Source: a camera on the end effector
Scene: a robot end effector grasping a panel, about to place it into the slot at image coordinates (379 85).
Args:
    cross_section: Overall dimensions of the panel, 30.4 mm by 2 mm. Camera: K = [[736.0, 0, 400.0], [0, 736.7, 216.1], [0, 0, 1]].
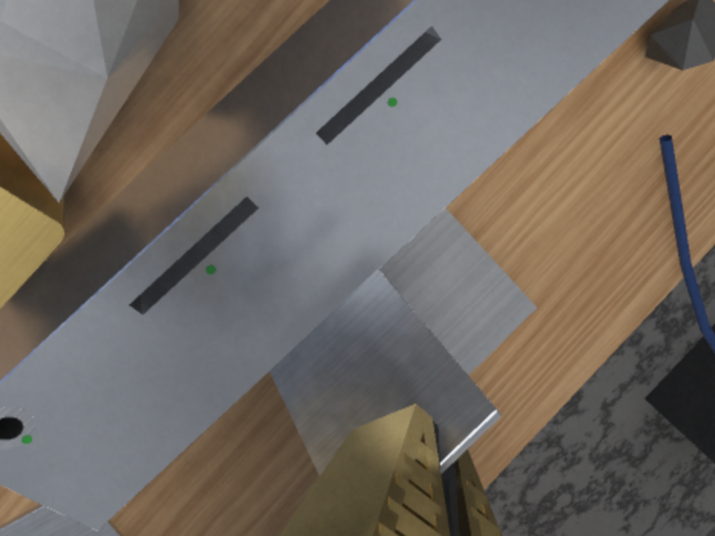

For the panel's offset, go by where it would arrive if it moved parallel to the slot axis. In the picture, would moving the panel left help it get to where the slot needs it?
No
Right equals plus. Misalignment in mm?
-18.0 mm
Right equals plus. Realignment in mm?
18.0 mm
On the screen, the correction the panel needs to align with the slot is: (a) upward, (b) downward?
(a) upward
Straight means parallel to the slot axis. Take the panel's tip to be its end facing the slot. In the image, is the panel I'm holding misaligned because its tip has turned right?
No
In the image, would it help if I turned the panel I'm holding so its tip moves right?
Yes
